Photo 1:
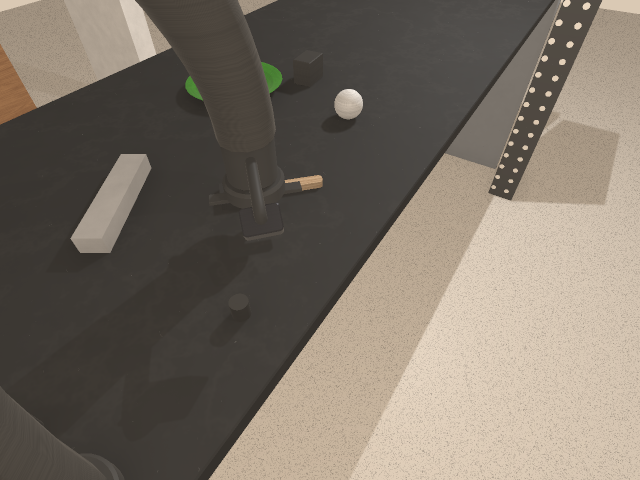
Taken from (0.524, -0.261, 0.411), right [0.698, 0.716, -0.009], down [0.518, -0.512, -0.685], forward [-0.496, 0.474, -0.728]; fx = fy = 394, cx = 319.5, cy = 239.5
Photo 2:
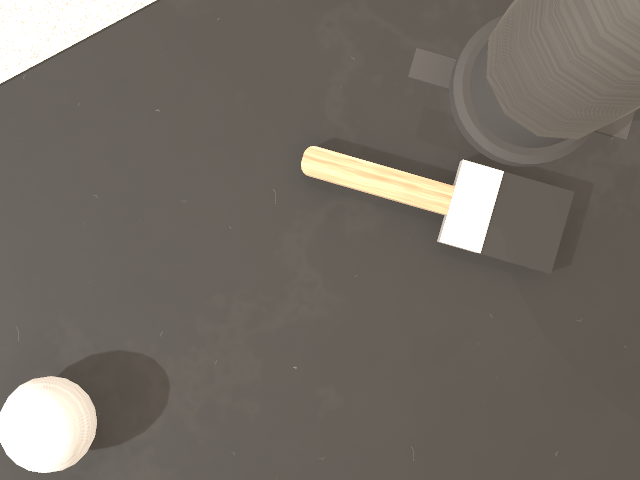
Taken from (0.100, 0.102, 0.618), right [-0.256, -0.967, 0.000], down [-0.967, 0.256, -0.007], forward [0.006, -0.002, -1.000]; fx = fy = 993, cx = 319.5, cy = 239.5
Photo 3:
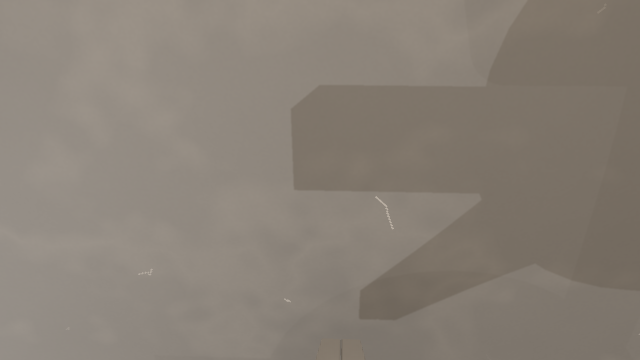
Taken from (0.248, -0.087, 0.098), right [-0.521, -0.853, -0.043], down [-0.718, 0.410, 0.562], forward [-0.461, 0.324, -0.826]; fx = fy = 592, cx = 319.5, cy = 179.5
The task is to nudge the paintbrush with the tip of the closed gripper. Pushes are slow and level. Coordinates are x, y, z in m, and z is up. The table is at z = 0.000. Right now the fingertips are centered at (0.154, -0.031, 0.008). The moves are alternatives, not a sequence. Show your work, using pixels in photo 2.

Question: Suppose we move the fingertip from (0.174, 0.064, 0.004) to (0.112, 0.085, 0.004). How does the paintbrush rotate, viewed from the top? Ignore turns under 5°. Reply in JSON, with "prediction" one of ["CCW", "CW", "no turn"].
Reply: Center of mass: (458, 203)
Path: (348, 114) to (340, 221)
Looking along the push, its line passes 0.072 m right of the center of mass.
Pushing on the right turns it counterclockwise.
Answer: {"prediction": "CCW"}

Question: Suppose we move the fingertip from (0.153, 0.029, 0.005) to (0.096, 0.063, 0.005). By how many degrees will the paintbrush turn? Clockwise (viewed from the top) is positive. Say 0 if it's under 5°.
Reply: Center of mass: (458, 203)
Path: (411, 133) to (382, 235)
Looking along the push, its line passes 0.040 m right of the center of mass.
Pushing on the right turns it counterclockwise.
Answer: -32
